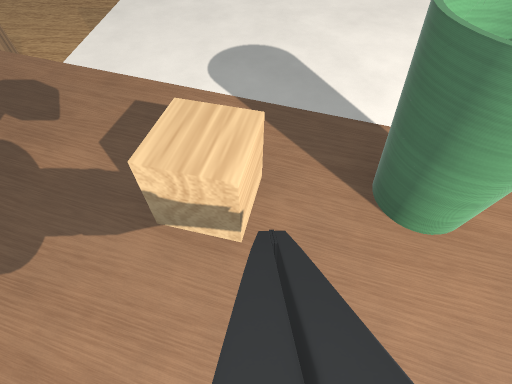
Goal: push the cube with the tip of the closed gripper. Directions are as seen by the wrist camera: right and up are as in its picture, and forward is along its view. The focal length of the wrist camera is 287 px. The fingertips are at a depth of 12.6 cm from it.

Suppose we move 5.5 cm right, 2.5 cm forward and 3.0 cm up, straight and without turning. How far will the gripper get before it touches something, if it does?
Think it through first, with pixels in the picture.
Path of the gripper's tip: (271, 243) to (373, 178)
Height above the table: 3.6 cm to 3.6 cm
Nothing is in the way.
Answer: All the way

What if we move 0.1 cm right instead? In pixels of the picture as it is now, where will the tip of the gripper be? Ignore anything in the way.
(274, 243)

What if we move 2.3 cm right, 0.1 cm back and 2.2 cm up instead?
(324, 193)

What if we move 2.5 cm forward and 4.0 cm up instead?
(268, 158)

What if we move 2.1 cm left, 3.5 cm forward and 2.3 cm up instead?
(231, 191)

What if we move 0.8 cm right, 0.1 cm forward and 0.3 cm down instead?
(288, 250)
